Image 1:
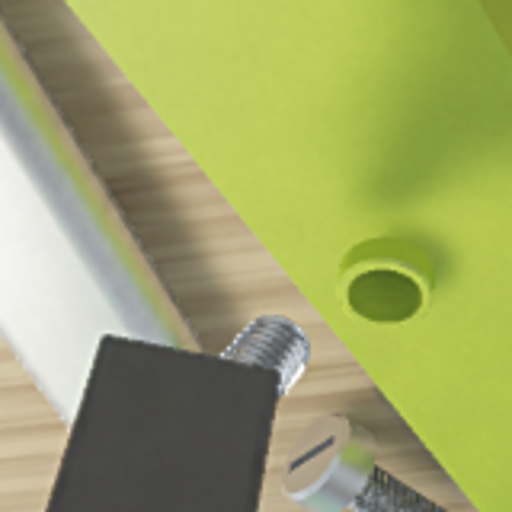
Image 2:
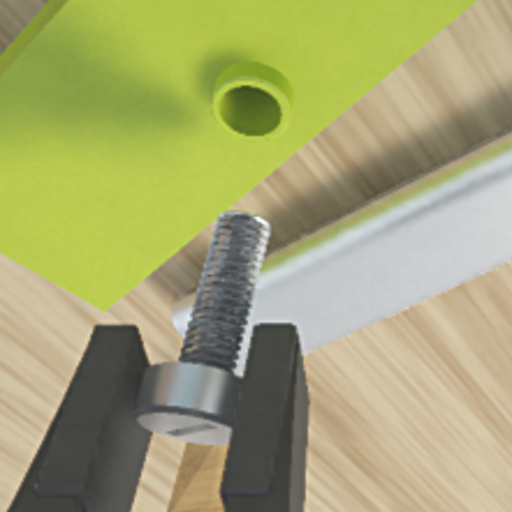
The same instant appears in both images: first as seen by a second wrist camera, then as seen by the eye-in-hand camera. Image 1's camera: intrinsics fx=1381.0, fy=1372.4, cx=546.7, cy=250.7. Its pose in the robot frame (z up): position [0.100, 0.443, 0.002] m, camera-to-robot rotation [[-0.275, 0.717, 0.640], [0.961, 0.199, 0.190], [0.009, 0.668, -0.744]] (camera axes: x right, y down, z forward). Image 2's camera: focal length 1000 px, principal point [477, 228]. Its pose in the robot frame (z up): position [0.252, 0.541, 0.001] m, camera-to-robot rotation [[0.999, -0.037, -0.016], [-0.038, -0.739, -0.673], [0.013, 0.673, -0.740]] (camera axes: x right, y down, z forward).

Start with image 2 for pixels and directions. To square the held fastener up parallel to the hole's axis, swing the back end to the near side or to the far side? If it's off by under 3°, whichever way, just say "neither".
Near side
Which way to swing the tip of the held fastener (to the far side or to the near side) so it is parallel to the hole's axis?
Far side
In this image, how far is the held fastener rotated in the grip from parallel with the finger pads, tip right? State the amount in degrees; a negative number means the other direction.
7
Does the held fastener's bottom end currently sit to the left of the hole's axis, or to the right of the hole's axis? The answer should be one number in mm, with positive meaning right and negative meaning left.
3.0
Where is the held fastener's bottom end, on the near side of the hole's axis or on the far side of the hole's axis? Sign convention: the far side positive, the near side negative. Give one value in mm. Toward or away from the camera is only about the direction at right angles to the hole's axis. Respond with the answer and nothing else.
10.9
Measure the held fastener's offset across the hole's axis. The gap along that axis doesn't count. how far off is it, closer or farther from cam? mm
farther, 10.9 mm
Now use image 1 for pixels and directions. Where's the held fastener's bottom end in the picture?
[280, 342]
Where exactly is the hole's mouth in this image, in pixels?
[384, 296]
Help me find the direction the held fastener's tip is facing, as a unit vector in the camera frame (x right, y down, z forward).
[0.27, -0.46, 0.85]
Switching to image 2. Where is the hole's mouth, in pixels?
[250, 111]
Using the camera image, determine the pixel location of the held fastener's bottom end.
[244, 222]
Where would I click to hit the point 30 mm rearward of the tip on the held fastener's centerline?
[192, 421]
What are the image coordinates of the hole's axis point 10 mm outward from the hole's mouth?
[239, 153]
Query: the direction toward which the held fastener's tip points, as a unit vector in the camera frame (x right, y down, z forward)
[0.12, -0.88, 0.47]
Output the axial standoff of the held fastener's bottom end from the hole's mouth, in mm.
11.9 mm
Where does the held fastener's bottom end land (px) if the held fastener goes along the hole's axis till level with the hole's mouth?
[256, 171]
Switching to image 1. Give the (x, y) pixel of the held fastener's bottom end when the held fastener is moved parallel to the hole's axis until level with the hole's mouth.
[293, 271]
